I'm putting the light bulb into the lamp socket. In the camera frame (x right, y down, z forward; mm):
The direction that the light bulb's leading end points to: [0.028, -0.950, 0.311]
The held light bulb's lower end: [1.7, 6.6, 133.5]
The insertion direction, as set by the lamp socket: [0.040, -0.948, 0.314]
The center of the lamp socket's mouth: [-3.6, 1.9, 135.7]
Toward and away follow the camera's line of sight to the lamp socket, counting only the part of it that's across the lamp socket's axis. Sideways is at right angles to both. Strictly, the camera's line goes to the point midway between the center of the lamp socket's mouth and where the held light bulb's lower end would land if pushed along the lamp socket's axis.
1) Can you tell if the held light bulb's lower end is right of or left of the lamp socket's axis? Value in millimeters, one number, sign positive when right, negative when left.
5
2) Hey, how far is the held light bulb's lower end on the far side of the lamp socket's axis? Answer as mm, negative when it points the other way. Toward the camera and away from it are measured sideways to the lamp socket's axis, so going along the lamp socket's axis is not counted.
-1
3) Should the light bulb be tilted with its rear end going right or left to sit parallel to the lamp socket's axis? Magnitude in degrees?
left, 0.7°
